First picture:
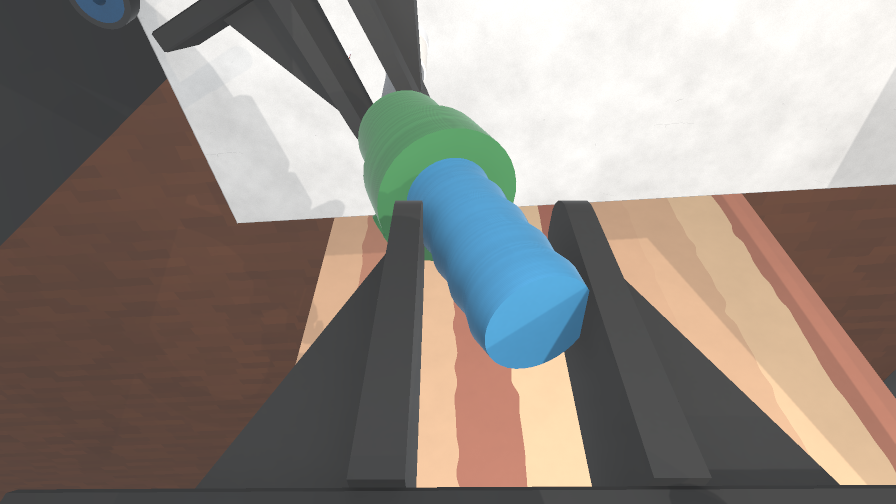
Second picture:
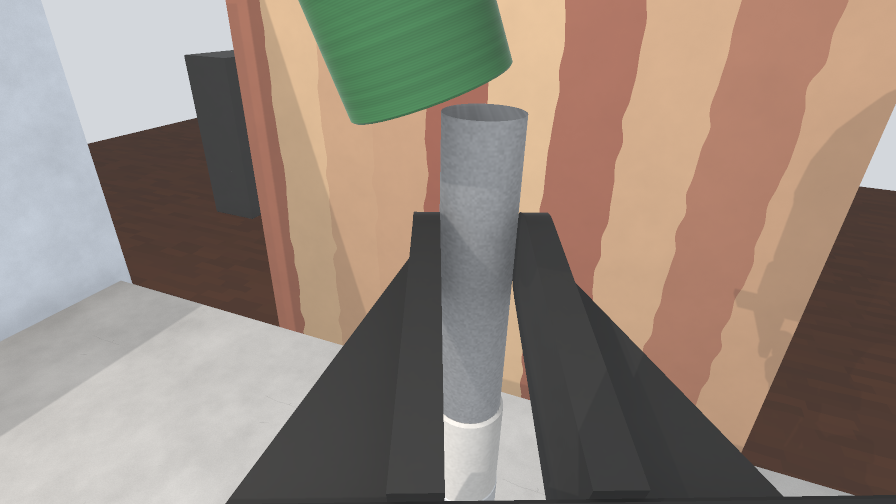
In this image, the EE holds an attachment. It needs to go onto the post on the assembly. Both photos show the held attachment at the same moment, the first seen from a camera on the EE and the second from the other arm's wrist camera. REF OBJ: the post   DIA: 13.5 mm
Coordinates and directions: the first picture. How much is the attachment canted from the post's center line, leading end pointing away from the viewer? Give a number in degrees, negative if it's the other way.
+12

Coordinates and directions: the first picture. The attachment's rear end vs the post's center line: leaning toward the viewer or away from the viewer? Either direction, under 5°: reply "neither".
Toward

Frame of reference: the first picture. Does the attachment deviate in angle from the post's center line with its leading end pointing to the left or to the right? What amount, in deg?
16° left

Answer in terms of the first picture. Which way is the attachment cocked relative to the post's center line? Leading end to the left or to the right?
Left

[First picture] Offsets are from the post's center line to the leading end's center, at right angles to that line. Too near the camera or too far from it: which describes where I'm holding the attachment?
Too near the camera.

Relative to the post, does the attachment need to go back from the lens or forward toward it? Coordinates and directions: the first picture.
Back from the lens, 11 mm.

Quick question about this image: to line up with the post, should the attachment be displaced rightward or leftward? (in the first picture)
It should be displaced leftward.
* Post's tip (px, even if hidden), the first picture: (393, 164)
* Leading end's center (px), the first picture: (404, 137)
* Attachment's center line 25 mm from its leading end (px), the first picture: (433, 177)
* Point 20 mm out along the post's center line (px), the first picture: (386, 209)
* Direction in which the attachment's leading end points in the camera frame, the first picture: [-0.32, -0.53, 0.79]
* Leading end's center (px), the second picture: (430, 91)
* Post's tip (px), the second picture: (484, 111)
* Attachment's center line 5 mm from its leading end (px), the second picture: (417, 54)
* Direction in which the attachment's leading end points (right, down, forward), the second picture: [0.33, 0.84, 0.44]
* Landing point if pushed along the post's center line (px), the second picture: (430, 121)
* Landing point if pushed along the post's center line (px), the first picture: (405, 129)

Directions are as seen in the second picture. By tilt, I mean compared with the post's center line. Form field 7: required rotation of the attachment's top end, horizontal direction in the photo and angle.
Right, 20°

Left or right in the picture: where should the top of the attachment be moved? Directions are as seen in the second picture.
Right
